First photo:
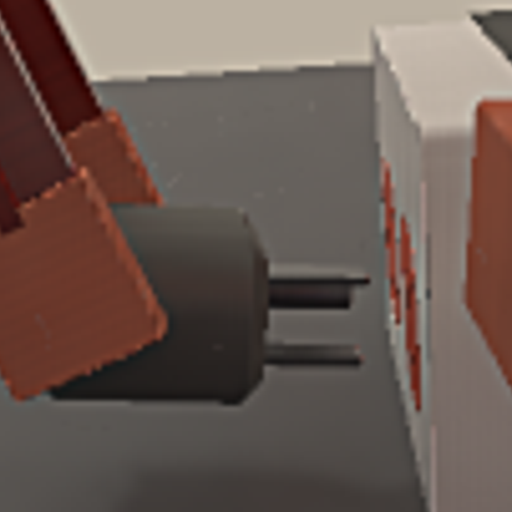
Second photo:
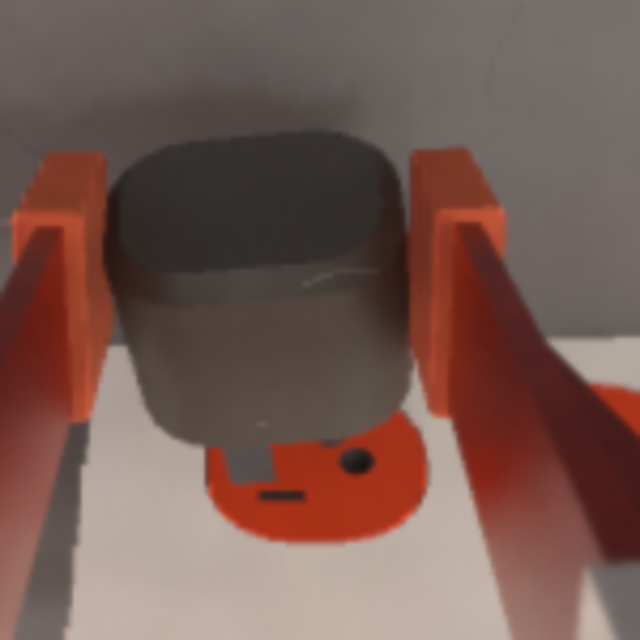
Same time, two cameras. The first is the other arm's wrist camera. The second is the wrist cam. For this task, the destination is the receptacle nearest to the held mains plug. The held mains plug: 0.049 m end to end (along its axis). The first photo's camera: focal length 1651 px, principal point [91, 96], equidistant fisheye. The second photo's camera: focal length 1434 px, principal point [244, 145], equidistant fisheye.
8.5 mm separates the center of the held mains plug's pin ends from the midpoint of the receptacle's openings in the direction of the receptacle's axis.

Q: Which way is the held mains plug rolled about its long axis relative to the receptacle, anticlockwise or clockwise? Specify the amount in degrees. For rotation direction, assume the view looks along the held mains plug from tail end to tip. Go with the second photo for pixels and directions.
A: 0 degrees
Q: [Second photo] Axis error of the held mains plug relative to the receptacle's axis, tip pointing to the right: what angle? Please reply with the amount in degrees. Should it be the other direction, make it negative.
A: 6
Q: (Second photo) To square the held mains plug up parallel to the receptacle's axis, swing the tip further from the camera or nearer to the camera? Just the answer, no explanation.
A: nearer
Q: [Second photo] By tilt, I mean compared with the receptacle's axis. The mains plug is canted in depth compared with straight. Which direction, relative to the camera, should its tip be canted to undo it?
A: Toward the camera
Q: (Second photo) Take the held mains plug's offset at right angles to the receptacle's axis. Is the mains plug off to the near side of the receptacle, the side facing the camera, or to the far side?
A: near
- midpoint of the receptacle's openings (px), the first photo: [410, 313]
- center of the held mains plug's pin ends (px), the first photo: [357, 306]
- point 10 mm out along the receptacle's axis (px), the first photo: [347, 317]
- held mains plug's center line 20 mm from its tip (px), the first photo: [228, 303]
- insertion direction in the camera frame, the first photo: [0.99, -0.07, -0.12]
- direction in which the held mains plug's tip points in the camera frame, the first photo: [1.00, 0.04, 0.01]
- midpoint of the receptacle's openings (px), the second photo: [316, 461]
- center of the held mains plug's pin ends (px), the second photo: [289, 439]
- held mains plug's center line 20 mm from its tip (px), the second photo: [274, 353]
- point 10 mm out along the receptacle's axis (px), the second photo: [317, 415]
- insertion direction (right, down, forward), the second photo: [0.01, 0.81, 0.59]
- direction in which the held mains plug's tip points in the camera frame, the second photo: [0.12, 0.71, 0.69]
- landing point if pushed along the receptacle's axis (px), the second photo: [289, 478]
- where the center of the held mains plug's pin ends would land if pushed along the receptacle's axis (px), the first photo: [411, 302]
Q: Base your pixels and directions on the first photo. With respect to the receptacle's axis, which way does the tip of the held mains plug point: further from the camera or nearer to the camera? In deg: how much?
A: 8 degrees further
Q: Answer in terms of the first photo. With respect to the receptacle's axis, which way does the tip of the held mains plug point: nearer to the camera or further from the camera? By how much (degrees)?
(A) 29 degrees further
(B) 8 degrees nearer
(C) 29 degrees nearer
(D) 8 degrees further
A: D
